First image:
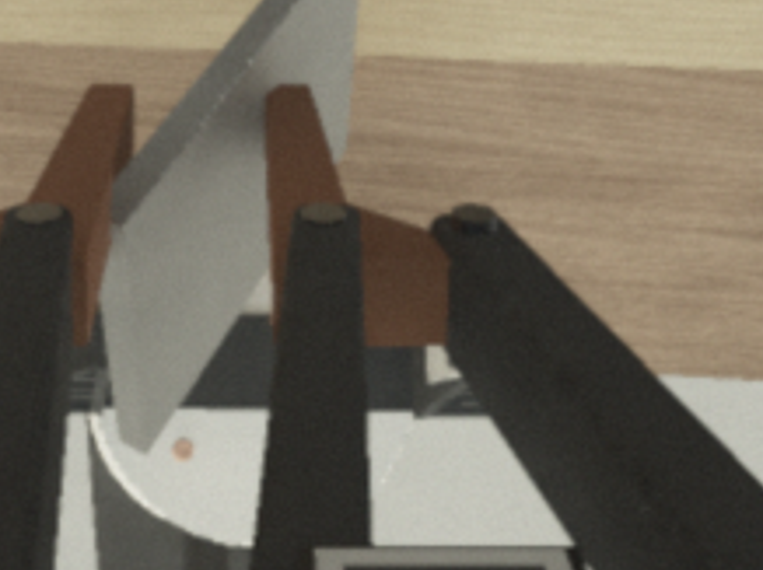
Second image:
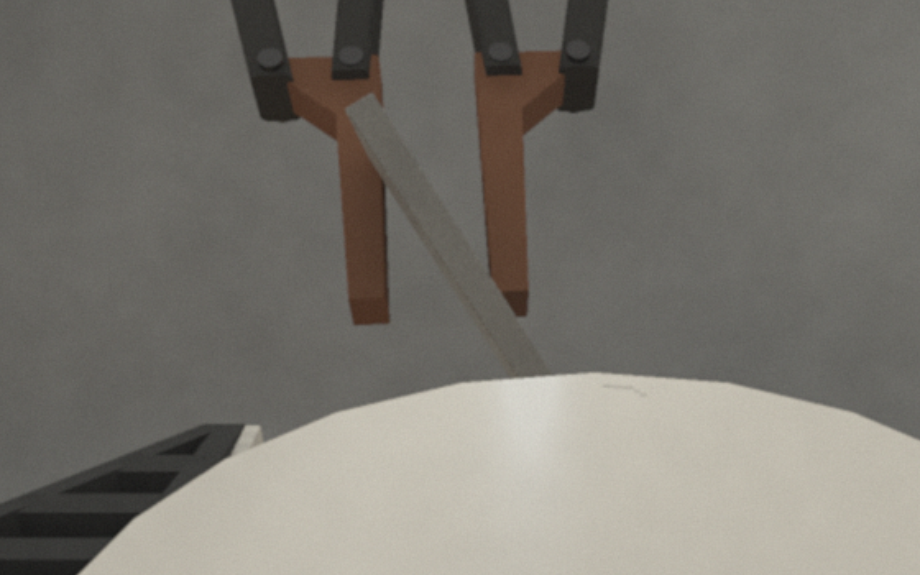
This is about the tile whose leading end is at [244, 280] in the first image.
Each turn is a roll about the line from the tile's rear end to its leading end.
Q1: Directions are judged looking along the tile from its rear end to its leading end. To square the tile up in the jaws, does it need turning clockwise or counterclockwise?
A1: Counterclockwise

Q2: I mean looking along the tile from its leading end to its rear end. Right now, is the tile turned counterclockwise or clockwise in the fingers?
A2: Counterclockwise

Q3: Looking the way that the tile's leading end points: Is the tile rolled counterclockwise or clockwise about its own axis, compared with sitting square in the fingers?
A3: Clockwise
